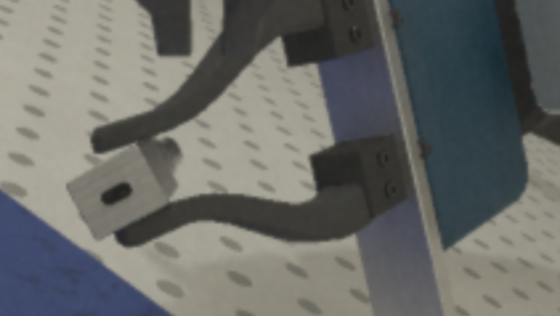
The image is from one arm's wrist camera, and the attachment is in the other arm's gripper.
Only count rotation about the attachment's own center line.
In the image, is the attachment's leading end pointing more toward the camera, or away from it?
toward

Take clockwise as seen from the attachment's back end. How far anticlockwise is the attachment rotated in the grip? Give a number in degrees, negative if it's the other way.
-15

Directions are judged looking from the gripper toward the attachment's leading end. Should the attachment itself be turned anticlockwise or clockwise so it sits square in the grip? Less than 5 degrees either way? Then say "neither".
anticlockwise

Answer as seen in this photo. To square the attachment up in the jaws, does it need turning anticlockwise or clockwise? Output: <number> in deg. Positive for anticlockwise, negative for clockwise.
-15
